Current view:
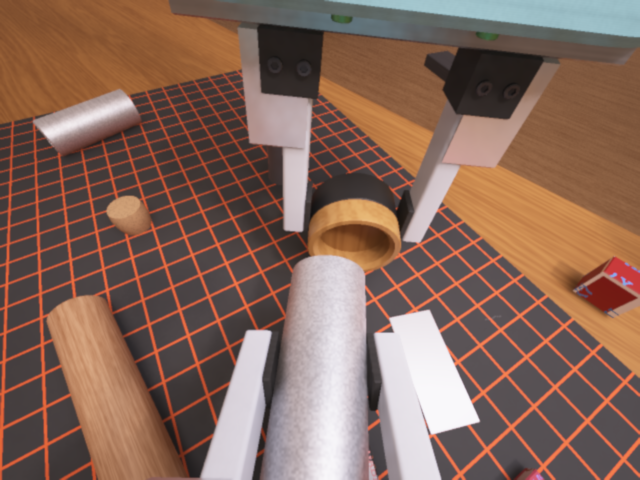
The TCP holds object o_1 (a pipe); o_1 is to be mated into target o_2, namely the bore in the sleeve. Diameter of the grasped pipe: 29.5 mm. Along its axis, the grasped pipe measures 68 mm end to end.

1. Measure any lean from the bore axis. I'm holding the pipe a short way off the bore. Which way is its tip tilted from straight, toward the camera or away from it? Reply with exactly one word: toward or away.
away
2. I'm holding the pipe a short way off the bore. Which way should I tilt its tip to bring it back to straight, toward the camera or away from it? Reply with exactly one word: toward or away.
toward
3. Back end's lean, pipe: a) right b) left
b
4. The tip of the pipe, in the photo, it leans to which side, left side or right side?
right
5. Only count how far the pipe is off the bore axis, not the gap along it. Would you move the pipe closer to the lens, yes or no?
No
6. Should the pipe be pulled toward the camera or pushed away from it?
pushed
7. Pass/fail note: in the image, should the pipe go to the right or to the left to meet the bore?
To the right
